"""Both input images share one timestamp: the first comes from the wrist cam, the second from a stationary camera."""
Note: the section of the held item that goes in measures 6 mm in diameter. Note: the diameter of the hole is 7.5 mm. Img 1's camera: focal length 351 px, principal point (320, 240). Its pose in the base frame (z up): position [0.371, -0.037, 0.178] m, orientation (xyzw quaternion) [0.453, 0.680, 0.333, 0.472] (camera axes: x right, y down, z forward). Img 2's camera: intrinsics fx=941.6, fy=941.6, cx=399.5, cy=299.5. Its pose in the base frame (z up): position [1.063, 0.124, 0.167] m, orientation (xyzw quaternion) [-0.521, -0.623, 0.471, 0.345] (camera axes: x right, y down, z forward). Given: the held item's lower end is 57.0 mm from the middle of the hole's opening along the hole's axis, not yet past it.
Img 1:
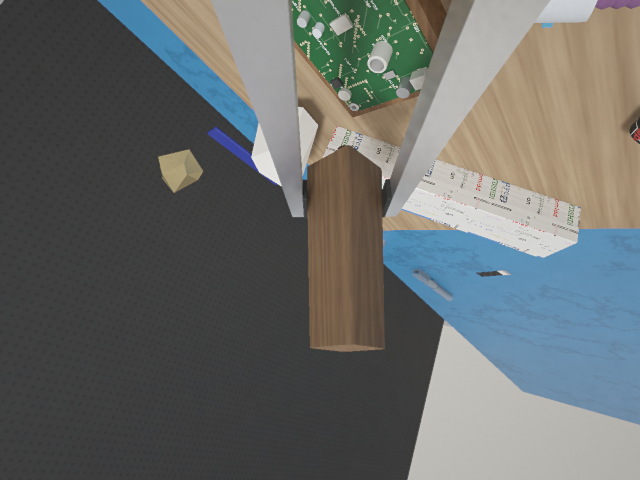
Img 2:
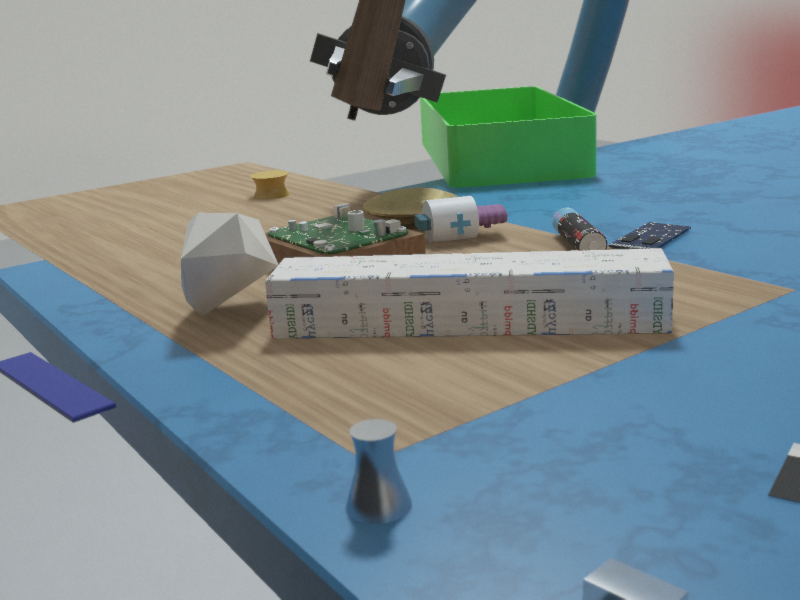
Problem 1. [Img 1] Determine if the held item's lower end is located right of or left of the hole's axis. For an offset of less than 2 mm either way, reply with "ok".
ok

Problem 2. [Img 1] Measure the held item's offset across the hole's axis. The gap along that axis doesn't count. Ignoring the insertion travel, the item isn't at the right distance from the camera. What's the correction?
Move it farther from the camera.

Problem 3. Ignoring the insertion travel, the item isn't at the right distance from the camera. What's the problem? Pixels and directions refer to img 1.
It's too close to the camera.

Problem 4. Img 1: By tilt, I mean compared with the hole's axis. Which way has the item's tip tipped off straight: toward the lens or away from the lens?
Away from the lens, by 5°.

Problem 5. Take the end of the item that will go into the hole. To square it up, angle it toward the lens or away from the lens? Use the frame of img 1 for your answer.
Toward the lens

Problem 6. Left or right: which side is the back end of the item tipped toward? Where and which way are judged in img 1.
Right

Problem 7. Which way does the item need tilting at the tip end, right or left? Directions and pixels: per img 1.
Right
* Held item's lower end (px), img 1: (344, 149)
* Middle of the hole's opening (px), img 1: (376, 65)
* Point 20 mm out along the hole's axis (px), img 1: (365, 94)
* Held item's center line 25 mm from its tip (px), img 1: (344, 199)
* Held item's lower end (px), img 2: (351, 119)
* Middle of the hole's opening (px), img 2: (355, 212)
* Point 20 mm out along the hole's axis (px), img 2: (352, 180)
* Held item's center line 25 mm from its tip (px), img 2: (361, 79)
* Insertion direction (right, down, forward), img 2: [0.06, 0.95, 0.32]
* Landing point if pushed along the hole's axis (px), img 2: (358, 209)
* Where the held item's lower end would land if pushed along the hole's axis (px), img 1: (380, 56)
